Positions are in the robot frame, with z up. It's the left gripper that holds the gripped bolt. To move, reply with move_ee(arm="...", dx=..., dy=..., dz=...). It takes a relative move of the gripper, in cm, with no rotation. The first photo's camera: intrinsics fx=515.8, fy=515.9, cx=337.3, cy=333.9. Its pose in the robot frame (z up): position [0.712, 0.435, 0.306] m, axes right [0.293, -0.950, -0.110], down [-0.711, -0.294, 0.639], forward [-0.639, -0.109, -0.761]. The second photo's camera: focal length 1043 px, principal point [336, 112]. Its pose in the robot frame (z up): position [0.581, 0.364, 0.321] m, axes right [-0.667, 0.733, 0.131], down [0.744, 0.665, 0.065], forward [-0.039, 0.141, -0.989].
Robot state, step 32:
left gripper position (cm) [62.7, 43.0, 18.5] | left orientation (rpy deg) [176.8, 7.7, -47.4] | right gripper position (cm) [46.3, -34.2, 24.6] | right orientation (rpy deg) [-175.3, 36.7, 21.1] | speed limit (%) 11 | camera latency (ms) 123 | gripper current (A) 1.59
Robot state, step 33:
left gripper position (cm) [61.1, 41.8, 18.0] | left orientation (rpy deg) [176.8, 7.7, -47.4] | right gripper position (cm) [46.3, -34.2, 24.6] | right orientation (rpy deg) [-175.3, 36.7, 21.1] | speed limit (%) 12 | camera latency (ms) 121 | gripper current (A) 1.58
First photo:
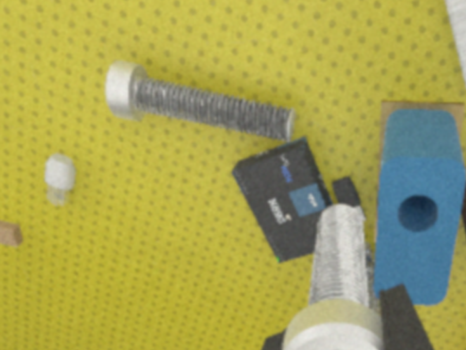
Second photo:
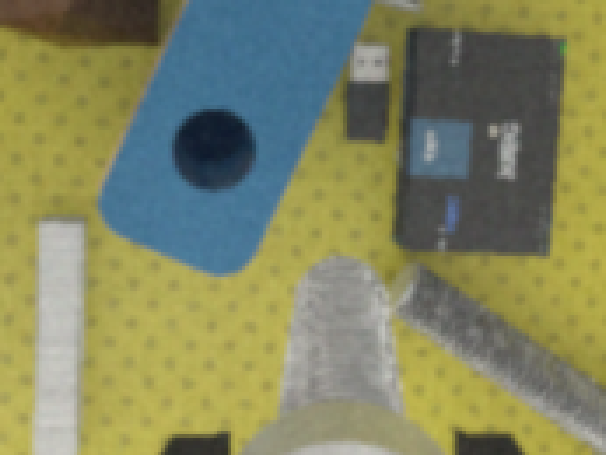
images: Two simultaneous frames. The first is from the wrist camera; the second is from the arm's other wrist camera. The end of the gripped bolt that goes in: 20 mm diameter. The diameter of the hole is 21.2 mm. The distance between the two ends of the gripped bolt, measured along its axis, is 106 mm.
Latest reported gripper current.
1.58 A

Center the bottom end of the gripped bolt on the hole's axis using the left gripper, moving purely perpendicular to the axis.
move_ee(arm="left", dx=-0.3, dy=-3.8, dz=0.0)
